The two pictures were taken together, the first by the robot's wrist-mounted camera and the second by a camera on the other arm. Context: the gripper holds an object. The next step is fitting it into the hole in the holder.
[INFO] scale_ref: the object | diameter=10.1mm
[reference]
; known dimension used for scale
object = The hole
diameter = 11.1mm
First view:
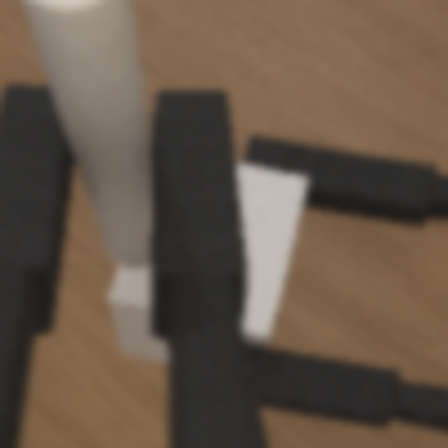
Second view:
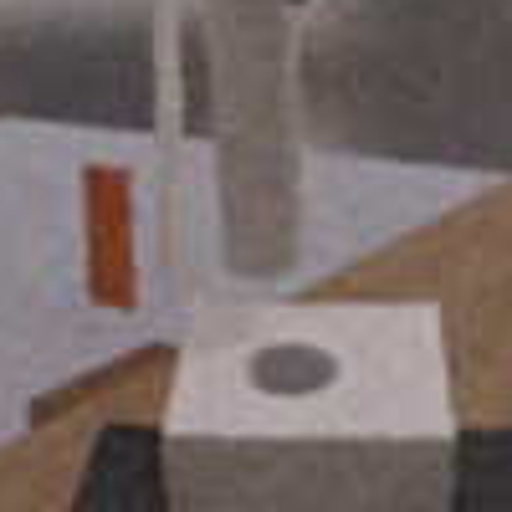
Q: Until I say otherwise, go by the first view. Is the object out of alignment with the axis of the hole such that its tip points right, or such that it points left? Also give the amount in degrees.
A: 2° right

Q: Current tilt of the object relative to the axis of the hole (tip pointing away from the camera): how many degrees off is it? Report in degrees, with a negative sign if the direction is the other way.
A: +1
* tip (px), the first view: [134, 240]
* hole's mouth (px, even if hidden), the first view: [214, 251]
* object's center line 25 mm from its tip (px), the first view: [124, 196]
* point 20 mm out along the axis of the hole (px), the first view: [219, 216]
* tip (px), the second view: [264, 261]
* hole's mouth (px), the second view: [291, 369]
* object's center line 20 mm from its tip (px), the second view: [255, 105]
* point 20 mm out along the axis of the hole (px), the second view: [288, 212]
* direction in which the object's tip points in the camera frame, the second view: [0.02, 0.95, 0.31]
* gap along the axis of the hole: 7.1 mm
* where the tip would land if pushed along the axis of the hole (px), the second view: [266, 311]
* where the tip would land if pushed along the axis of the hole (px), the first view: [136, 251]
